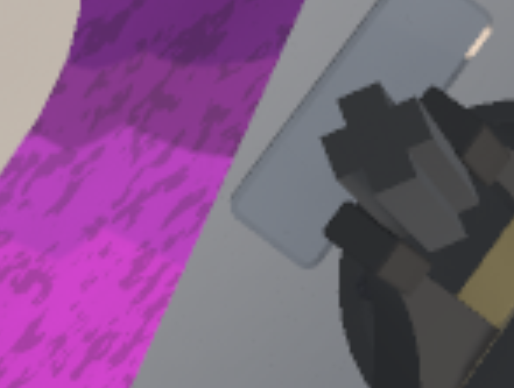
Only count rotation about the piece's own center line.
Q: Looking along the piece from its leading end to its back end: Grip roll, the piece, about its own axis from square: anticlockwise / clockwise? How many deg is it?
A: clockwise, 31°

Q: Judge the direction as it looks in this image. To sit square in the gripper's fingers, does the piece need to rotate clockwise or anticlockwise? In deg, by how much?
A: anticlockwise, 31°

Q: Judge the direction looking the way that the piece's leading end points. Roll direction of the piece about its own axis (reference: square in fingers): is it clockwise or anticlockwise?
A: anticlockwise

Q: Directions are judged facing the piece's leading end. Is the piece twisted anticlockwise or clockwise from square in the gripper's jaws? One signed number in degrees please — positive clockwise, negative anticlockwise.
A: +31
